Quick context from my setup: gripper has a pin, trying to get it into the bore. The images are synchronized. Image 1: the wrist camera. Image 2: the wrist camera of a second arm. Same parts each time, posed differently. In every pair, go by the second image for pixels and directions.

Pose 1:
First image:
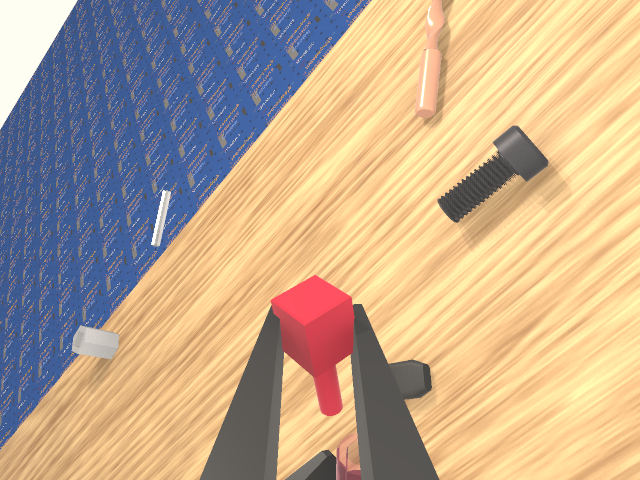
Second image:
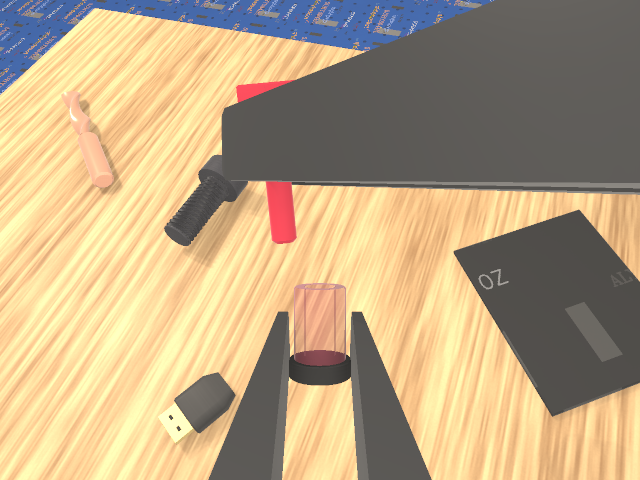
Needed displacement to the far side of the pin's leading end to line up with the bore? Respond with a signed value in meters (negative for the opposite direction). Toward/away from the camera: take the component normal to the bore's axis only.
+0.0030
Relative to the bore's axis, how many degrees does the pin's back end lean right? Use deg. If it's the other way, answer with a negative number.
-5
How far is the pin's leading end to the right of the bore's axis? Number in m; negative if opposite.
-0.0093
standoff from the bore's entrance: 0.0121 m

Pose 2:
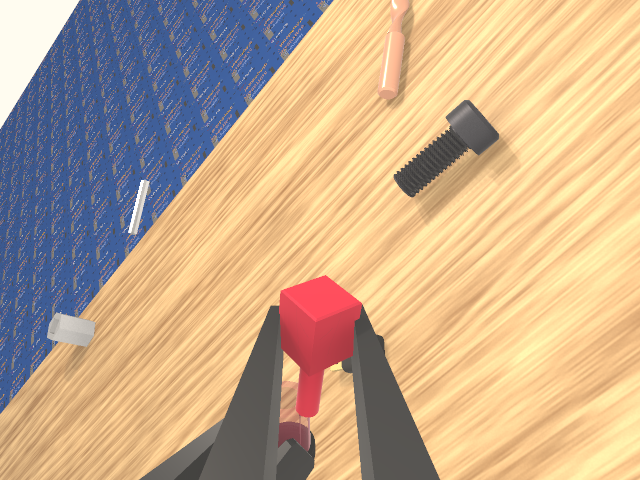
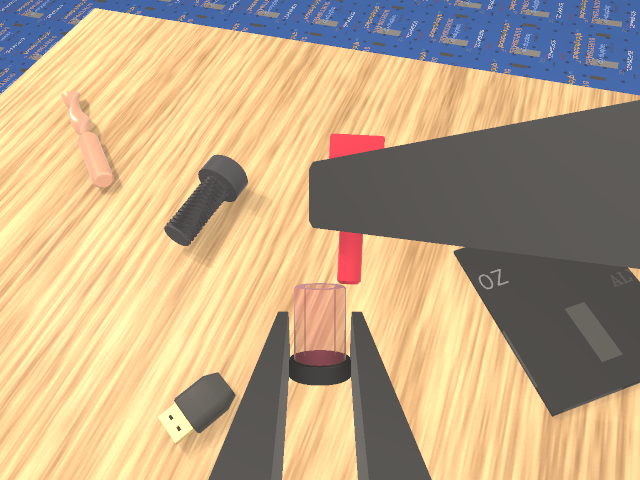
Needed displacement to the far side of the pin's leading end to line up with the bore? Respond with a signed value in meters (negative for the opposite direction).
-0.0021
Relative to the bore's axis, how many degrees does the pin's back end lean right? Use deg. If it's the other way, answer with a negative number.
+3
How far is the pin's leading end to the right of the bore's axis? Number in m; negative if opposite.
+0.0078
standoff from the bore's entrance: 0.0004 m

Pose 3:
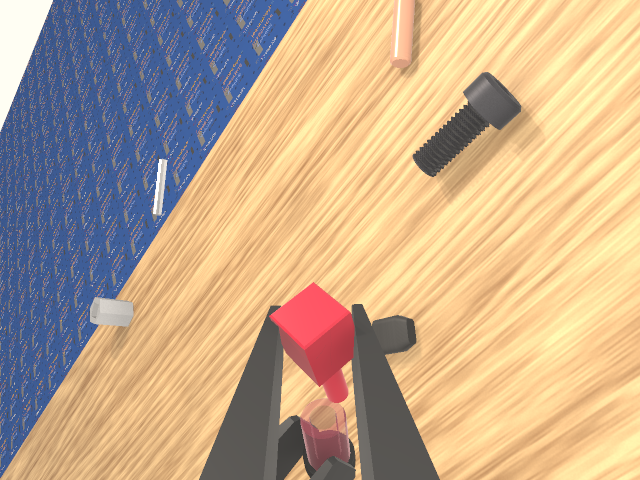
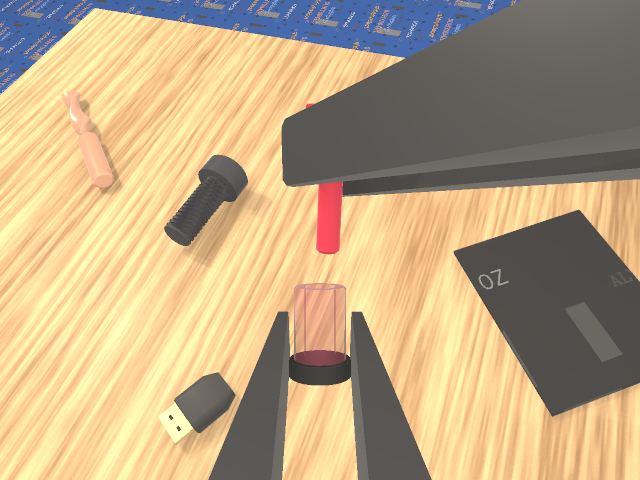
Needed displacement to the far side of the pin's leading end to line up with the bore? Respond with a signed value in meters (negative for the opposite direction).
-0.0051
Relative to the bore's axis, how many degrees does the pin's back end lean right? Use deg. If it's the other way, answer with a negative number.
+2
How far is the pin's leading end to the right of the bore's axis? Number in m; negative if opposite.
+0.0021
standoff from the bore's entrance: 0.0089 m
